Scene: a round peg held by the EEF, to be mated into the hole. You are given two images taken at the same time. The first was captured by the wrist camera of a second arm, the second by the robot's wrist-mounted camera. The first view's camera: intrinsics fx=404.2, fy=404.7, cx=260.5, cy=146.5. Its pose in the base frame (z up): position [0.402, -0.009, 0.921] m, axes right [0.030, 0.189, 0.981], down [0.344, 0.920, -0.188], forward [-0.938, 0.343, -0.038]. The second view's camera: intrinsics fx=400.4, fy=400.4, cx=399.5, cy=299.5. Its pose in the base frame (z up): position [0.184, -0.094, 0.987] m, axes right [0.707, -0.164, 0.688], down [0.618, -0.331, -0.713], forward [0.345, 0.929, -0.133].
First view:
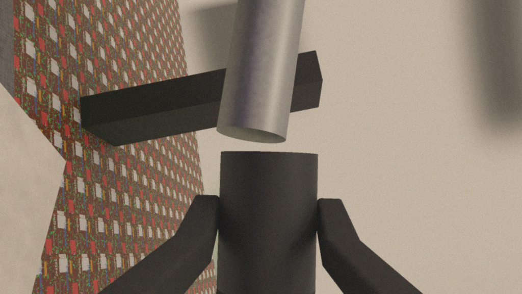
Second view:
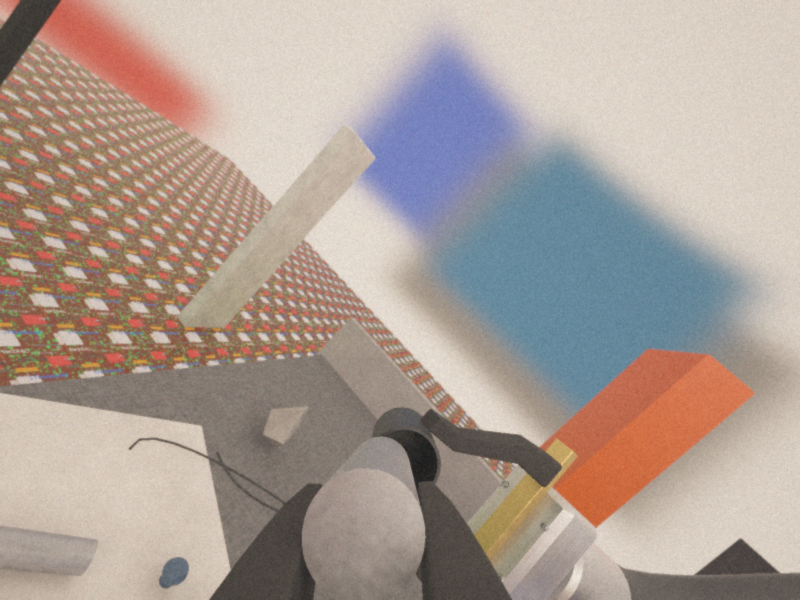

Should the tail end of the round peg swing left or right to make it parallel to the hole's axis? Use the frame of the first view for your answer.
left

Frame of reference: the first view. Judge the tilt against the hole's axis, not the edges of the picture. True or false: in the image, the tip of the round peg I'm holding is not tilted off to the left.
False

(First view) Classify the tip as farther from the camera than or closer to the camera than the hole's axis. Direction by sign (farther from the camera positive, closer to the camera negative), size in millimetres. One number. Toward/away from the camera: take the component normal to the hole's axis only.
7.5

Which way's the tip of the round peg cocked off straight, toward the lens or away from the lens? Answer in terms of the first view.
Toward

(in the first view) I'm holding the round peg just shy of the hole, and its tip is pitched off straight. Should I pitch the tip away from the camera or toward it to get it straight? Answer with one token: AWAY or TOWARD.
AWAY

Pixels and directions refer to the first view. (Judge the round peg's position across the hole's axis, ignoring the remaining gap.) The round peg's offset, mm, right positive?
-6.0 mm
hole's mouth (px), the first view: [269, 153]
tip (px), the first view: [251, 135]
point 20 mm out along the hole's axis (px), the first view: [271, 89]
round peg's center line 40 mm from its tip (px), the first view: [268, 23]
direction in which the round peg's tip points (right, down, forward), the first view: [-0.14, 0.98, -0.16]
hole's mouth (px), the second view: [404, 463]
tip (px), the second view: [380, 467]
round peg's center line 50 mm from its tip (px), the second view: [373, 494]
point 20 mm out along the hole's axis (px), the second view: [405, 481]
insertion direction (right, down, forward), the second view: [-0.02, 0.09, 1.00]
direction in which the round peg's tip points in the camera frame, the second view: [-0.01, 0.26, 0.97]
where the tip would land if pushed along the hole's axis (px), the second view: [380, 462]
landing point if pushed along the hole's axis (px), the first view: [250, 153]

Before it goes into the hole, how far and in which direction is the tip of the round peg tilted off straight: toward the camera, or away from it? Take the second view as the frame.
10° away from the camera

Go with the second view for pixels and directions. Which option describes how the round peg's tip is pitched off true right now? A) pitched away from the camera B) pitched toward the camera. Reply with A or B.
A
